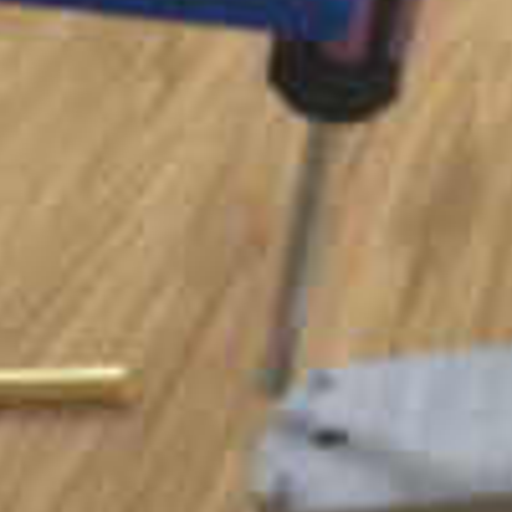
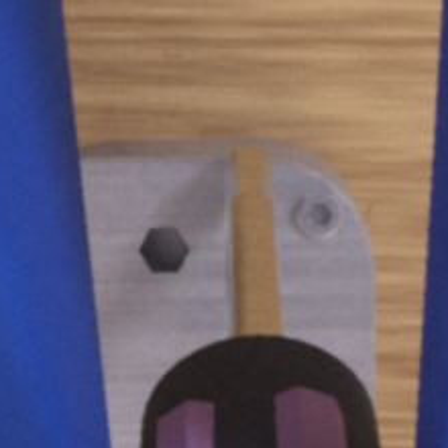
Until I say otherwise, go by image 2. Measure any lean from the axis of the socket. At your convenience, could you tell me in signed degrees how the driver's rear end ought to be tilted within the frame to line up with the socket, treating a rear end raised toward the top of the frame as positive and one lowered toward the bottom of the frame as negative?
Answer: +20°

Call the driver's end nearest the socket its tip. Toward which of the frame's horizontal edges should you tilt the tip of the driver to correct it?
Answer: Toward the bottom edge

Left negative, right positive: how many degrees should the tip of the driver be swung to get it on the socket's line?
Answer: 2°

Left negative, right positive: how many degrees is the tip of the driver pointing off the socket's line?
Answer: -2°

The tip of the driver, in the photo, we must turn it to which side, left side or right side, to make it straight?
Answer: right

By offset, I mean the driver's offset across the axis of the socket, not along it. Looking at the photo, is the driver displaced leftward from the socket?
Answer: No

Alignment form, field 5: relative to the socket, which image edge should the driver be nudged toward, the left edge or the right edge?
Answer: Left edge

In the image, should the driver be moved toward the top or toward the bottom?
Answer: Bottom

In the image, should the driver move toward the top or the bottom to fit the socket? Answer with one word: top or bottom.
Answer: bottom
